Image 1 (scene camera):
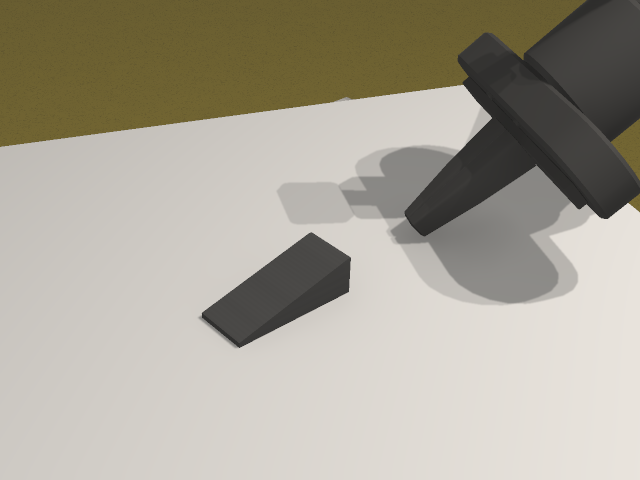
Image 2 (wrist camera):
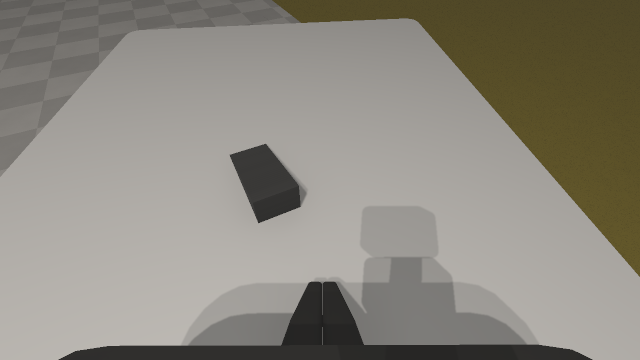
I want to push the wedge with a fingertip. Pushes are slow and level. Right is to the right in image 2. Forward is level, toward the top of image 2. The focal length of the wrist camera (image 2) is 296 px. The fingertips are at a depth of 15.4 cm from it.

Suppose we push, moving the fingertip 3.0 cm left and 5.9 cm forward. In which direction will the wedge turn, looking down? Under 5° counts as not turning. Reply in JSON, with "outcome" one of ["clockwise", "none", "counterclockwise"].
{"outcome": "none"}

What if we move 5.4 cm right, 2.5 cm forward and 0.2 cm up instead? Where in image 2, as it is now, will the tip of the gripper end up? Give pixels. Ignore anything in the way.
(416, 247)

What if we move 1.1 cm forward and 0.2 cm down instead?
(322, 273)

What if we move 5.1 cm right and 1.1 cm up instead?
(425, 283)

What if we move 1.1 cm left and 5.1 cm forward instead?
(304, 213)

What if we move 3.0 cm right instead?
(379, 292)
